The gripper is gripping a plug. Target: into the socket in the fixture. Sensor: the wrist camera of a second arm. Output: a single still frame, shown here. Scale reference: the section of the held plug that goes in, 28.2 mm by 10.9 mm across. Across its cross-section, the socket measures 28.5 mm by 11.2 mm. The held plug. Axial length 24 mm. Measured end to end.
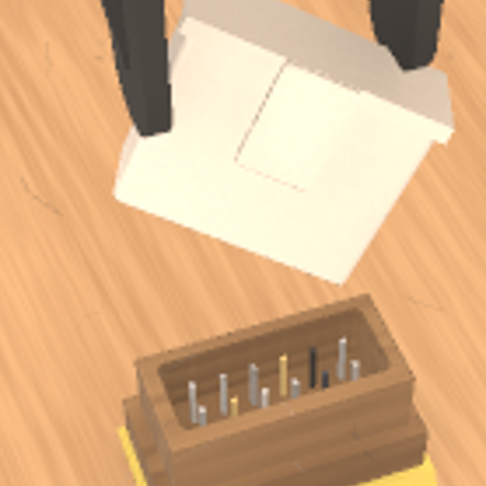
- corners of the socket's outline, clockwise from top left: (154, 365), (359, 306), (393, 368), (182, 432)
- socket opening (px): (274, 367)
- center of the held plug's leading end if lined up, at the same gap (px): (274, 230)
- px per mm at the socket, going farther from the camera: 6.1
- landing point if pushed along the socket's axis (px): (237, 354)
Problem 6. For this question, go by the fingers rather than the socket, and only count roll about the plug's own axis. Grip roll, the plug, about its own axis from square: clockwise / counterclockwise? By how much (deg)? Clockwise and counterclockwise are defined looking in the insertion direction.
clockwise, 24 deg
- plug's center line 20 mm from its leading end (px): (308, 74)
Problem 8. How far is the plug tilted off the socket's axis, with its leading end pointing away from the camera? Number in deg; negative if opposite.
-9
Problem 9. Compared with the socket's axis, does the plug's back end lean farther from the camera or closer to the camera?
farther
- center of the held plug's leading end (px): (232, 217)
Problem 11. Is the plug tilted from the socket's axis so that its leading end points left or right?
left
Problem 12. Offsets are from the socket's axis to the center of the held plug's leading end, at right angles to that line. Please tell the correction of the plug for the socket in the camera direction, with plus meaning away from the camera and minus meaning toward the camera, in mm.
-2 mm
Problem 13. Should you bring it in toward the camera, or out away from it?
In toward the camera
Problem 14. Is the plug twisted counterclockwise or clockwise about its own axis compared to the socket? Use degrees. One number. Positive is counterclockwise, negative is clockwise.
-24
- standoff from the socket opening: 25 mm
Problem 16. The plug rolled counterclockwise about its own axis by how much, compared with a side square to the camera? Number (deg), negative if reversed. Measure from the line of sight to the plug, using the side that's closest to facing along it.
+14
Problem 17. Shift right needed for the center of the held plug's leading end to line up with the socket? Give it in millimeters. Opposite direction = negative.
+5
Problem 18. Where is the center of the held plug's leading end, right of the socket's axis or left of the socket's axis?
left
